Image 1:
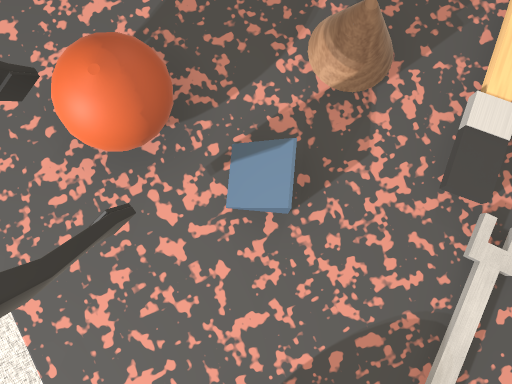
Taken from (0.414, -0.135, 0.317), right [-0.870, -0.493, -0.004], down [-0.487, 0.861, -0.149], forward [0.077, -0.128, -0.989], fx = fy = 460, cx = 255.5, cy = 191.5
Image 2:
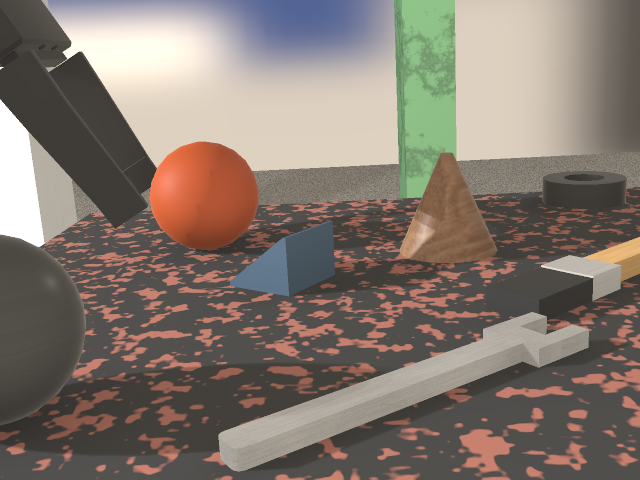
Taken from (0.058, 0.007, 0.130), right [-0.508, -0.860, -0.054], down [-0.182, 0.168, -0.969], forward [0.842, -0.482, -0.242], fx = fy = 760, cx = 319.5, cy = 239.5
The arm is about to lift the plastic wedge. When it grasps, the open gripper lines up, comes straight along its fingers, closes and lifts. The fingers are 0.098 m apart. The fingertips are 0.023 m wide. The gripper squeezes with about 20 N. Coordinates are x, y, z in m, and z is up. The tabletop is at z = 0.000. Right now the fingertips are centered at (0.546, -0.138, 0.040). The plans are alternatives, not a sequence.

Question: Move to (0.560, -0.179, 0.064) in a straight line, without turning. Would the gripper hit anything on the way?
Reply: No.

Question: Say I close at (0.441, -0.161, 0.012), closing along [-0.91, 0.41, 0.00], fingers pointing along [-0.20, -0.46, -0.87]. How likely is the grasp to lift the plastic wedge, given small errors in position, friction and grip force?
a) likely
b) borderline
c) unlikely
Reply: c
